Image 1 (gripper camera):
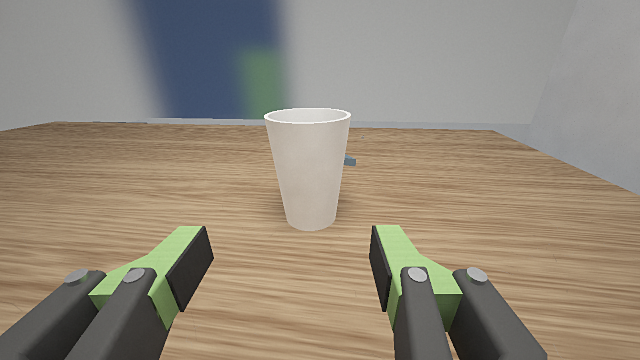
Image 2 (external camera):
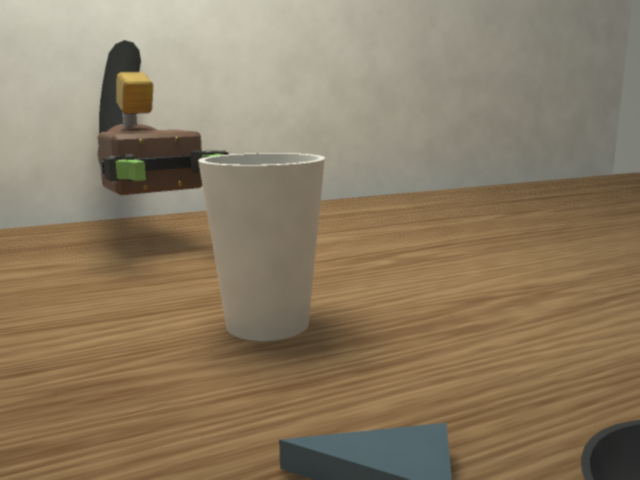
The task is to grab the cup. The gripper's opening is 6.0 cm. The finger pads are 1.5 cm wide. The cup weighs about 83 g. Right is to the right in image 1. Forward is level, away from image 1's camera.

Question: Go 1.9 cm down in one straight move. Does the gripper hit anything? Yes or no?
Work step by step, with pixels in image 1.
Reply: Path of the gripper's tip: [290, 242] to [293, 278]
Height above the table: 9.4 cm to 7.5 cm
Nothing is in the way.
Answer: No
